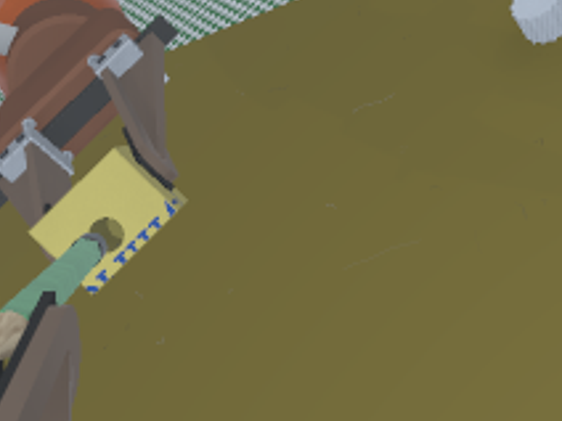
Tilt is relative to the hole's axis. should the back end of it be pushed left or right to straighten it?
left

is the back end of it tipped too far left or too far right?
right

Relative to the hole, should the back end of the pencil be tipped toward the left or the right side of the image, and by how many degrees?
Toward the left side, 3 degrees

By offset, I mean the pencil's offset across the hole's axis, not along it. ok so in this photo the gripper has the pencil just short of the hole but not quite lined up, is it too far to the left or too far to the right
too far to the right

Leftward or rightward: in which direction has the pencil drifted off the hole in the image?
Rightward
